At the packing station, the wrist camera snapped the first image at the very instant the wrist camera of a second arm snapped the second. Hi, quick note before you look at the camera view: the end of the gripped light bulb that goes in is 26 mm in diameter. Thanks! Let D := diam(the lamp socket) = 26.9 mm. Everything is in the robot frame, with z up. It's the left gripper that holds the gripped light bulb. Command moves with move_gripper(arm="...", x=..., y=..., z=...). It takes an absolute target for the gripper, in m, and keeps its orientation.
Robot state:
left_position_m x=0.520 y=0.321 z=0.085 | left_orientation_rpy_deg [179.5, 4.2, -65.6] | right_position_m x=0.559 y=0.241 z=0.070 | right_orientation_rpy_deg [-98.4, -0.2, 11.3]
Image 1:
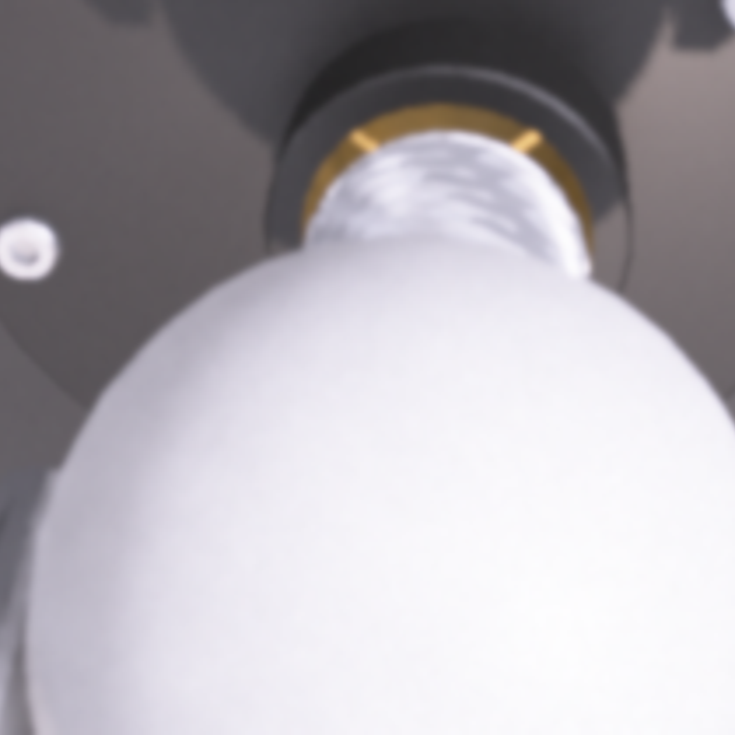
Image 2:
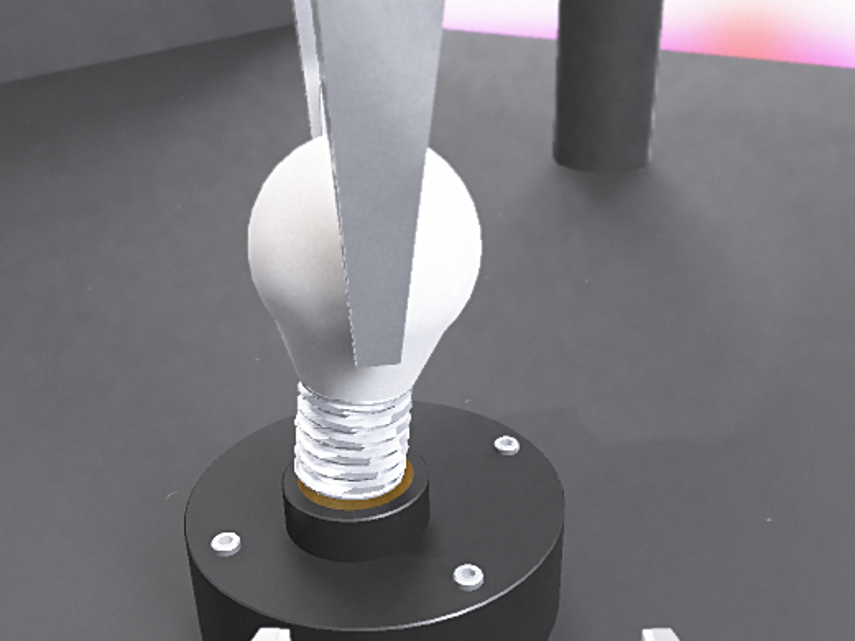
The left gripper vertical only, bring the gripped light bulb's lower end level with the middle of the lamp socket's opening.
move_gripper(arm="left", x=0.520, y=0.321, z=0.084)
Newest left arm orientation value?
[179.5, 4.2, -65.6]
